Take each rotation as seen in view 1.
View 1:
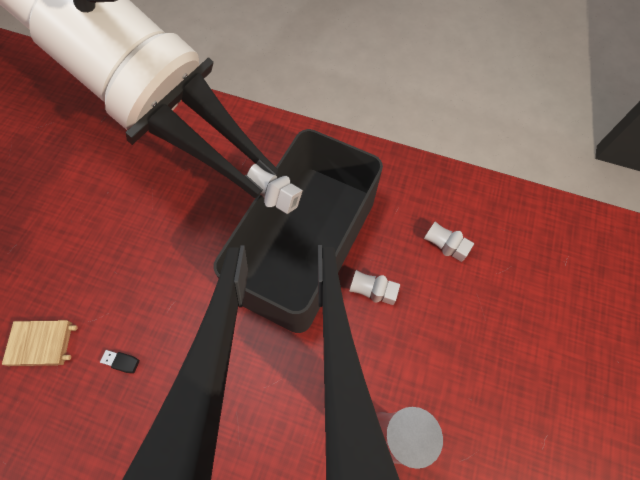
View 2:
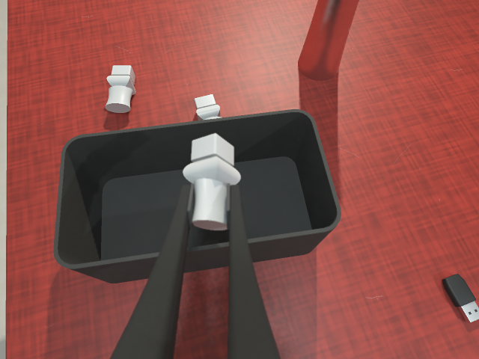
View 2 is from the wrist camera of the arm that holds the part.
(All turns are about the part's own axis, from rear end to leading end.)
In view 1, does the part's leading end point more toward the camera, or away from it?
Toward

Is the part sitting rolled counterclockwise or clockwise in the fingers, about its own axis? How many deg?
Clockwise, 31°

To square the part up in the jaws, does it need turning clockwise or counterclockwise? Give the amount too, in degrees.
Counterclockwise, 31°
